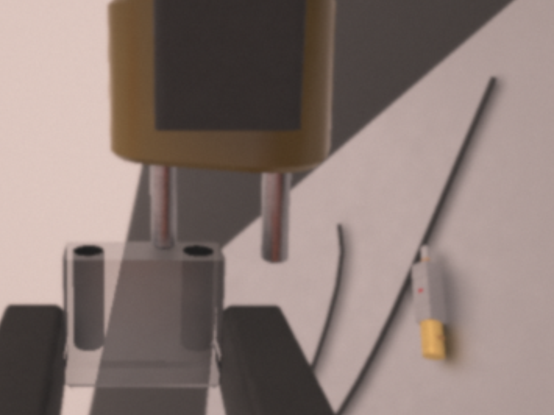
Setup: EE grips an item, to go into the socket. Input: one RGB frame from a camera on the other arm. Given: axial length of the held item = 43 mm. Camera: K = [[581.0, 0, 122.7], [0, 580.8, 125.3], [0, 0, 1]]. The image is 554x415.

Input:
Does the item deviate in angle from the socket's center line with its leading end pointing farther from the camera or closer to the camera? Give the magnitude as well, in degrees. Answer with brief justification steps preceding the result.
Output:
If it were straight, the item would be seen about 69° from end-on
It's seen about 69° from end-on
Its tail end leans 69 - 69 = 0°
Answer: 0 degrees
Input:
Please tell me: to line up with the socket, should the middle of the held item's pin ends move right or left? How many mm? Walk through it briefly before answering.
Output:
Leading end at [217, 252], socket at [143, 250]
Gap along the axis ≈ 0.4 mm
Pushed straight in, it lands at [217, 254]
Its miss has a component of 73.9 px right
Scale that way ≈ 5.86 px/mm
Offset = 73.9 / 5.86 = 12.6 mm
Answer: left, 12.6 mm
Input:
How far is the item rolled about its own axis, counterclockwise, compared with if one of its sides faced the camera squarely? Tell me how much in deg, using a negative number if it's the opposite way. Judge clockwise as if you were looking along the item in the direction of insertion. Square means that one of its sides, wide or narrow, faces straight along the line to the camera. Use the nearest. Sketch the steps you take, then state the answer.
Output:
Across its leading end, its midline runs from [152, 244] to [287, 261]
Square to the camera, that would run from [149, 249] to [287, 255]
So it's rolled about 13° clockwise
Answer: -13
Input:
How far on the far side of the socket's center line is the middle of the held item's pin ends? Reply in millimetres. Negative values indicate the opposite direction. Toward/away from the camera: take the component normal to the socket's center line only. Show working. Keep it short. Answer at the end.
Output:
Leading end at [217, 252], socket at [143, 250]
Gap along the axis ≈ 0.4 mm
Pushed straight in, it lands at [217, 254]
Its miss has a component of 0.9 px closer to the camera
Scale that way ≈ 2.19 px/mm
Offset = 0.9 / 2.19 = 0.4 mm
Answer: -0.4
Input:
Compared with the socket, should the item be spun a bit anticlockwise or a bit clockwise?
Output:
anticlockwise
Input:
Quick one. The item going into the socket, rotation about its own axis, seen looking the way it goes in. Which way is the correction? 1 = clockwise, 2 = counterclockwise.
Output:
2
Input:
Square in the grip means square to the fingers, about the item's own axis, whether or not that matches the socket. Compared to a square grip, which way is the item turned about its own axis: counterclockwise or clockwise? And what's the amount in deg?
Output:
clockwise, 18 degrees
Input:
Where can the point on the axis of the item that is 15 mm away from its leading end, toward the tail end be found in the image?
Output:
[217, 166]
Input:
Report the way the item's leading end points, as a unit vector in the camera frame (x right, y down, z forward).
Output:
[0.02, 0.99, 0.16]
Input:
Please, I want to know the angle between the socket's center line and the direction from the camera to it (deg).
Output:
69 degrees
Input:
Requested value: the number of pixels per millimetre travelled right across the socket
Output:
5.8
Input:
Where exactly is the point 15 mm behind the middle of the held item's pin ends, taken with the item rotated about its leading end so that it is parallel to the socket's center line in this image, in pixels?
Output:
[219, 166]
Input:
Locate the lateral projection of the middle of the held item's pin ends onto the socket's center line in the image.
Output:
[143, 248]
